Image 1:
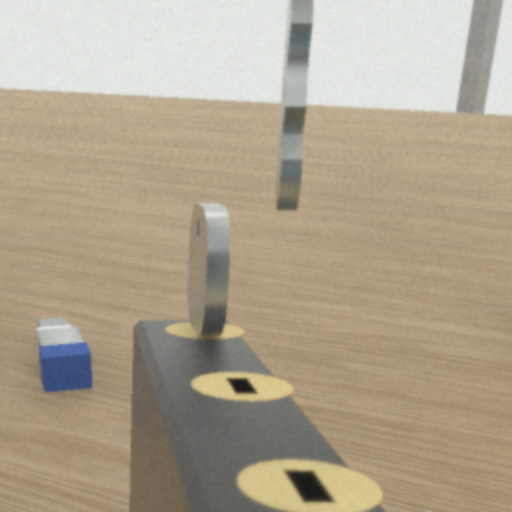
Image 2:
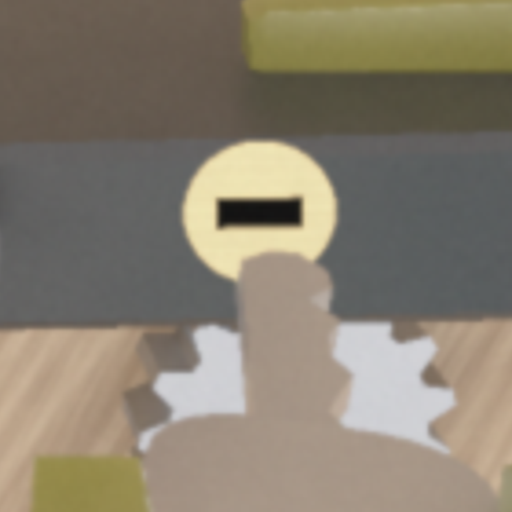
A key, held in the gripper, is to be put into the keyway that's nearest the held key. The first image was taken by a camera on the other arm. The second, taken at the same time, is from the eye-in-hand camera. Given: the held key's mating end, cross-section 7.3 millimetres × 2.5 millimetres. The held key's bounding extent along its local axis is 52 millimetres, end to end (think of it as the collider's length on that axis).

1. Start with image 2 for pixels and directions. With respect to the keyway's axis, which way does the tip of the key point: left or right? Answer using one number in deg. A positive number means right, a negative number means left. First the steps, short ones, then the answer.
Tip at (283,266)
30 mm back along its center line: (309,443)
If it were straight, that would be at (329,448)
The difference has a component of 18.8 px left
At about 15.9 px/mm, that's 18.8 / 15.9 = 1.2 mm
Its rear end leans asin(1.2 / 30) = 2° that way, so its tip points right
So: 2
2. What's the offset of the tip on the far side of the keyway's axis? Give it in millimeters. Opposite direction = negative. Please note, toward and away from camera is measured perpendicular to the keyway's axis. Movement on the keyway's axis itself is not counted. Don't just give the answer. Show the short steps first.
Image 2: tip at (283,266), keyway at (259,212)
Image 1: tip at (286,210), keyway at (241,385)
Let g be the gap along the axis, d the offset away from image 2's camera, and s the offset to the right in image 2
s ≈ 0.9 mm
In image 2 it looks 4.4 mm out along the axis: 0.37 g + 0.93 d - 0.01 s = 4.4
In image 1 it looks 22.4 mm out along the axis: 0.96 g - 0.11 d - 0.25 s = 22.4
Solving: g = 23.1 mm, d = -4.4 mm
So: -4.4
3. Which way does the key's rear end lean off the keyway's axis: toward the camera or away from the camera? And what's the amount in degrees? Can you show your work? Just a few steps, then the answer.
If it were straight, the key would be seen about 23° from end-on
It's seen about 22° from end-on
Its rear end leans 23 - 22 = 1° toward the camera, so its tip points away from the camera
So: toward, 1°
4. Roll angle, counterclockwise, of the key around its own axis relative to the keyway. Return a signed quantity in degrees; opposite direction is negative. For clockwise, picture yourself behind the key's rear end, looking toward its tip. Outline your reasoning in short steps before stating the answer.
Across its tip, its midline runs from (269,264) to (297,268)
Matched to the keyway, that would run from (269,266) to (298,266)
So it's rolled about 9° clockwise
So: -9
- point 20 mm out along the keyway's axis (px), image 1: (250,234)
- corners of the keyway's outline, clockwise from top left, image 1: (225,377), (247,378), (258,394), (235,394)
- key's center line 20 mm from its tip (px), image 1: (297,41)
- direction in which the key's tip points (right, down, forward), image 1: [-0.02, 0.97, 0.22]
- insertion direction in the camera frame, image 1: [-0.01, 0.96, 0.26]
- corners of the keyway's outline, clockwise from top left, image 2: (215,198), (303,196), (303,227), (215,229)
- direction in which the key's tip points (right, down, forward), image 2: [0.07, -0.26, 0.96]
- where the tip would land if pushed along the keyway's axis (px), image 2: (258,166)
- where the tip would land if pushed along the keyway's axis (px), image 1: (274,385)
